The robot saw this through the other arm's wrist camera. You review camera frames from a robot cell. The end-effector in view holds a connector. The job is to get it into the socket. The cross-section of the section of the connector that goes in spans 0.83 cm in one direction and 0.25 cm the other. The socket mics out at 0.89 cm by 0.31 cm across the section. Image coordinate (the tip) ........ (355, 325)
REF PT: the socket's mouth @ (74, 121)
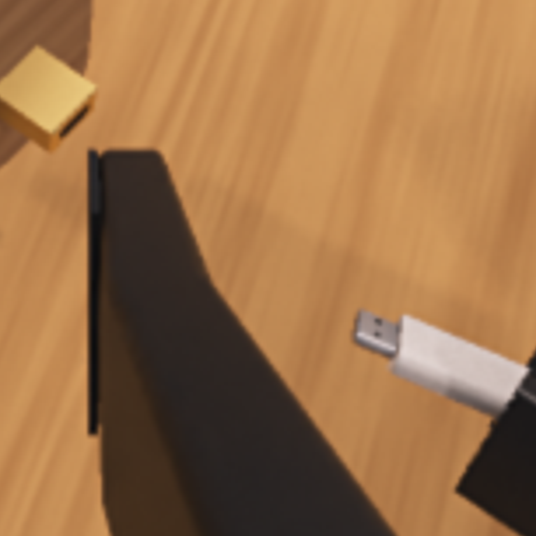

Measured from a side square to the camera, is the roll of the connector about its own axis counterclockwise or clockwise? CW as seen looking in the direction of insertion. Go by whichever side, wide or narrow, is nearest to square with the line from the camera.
Counterclockwise
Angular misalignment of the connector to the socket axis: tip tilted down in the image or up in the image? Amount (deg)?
Down, 12.0 deg
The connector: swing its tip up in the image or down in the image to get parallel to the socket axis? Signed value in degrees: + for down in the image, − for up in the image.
-12.0
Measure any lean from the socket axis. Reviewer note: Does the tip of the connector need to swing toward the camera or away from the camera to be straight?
The tip needs to swing 13.1° away from the camera.
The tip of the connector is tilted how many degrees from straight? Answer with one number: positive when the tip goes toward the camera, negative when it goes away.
+13.1°
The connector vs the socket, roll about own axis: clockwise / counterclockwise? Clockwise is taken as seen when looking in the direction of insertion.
Clockwise
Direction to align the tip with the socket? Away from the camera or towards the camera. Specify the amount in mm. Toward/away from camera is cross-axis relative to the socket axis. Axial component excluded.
Away, 2 mm
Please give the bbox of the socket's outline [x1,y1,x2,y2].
[58, 103, 89, 139]
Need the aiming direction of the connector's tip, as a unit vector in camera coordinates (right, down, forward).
[-0.92, -0.40, 0.07]
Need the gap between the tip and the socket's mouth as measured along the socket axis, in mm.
61 mm
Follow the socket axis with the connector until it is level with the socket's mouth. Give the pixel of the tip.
(69, 122)
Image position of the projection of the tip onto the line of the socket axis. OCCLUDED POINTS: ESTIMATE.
(358, 321)
